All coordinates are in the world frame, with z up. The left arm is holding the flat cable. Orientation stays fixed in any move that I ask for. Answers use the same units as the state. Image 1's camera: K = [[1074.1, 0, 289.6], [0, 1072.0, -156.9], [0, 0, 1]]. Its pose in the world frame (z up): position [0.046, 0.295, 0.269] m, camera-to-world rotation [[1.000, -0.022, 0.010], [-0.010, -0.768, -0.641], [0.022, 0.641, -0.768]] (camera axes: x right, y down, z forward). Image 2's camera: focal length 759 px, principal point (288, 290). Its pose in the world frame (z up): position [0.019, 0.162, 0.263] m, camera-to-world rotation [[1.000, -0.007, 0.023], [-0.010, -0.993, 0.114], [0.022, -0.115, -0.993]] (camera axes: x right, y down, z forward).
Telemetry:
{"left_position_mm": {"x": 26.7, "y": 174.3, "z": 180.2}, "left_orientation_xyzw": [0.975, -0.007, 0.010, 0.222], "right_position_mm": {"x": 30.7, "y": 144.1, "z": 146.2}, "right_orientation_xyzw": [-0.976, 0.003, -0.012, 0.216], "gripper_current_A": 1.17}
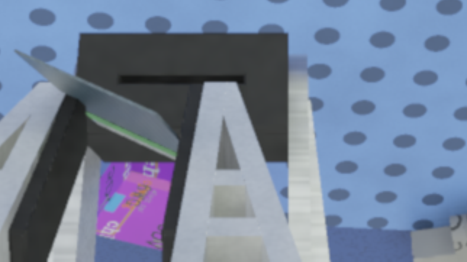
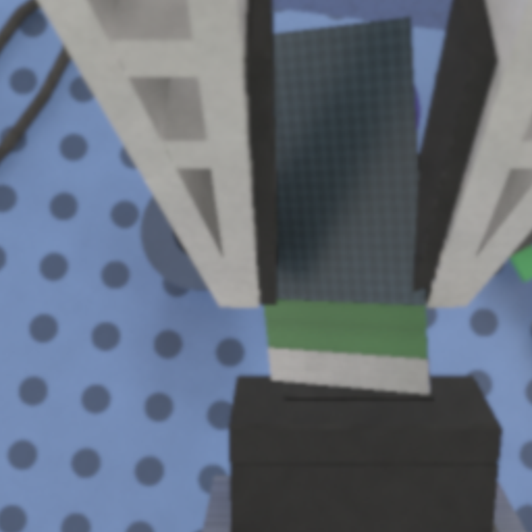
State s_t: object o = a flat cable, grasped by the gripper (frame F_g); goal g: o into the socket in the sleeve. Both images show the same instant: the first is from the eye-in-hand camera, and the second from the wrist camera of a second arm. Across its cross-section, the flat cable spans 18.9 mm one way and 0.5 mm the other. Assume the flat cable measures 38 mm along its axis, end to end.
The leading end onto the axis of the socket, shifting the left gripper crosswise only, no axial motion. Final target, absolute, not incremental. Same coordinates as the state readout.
{"x": 29.7, "y": 179.2, "z": 169.5}

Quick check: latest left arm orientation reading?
[0.975, -0.007, 0.010, 0.222]
